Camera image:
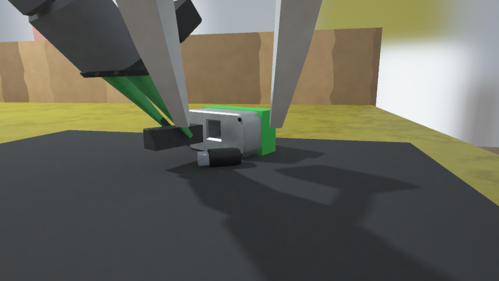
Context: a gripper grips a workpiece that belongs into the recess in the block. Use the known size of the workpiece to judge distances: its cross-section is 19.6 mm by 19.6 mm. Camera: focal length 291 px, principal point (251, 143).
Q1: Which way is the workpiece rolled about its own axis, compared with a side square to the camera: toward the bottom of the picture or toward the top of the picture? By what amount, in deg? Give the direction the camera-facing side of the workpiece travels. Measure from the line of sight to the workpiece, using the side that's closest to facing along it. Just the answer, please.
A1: 11° down
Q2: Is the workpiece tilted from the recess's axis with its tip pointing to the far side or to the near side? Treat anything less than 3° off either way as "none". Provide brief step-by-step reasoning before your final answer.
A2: If it were straight, the workpiece would be seen about 50° from end-on
It's seen about 49° from end-on
Its back end leans 50 - 49 = 1° to the near side, so its tip points to the far side
Answer: none
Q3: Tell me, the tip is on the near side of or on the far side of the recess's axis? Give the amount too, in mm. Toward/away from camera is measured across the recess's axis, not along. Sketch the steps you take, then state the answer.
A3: Tip at (197, 132), recess at (213, 130)
Gap along the axis ≈ 18.5 mm
Pushed straight in, it lands at (209, 130)
Its miss has a component of 3.8 px to the far side
Scale that way ≈ 0.59 px/mm
Offset = 3.8 / 0.59 = 6.4 mm
Answer: 6.4 mm to the far side
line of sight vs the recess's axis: 47°
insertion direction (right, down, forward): [0.62, -0.17, 0.76]
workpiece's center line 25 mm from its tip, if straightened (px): (179, 135)
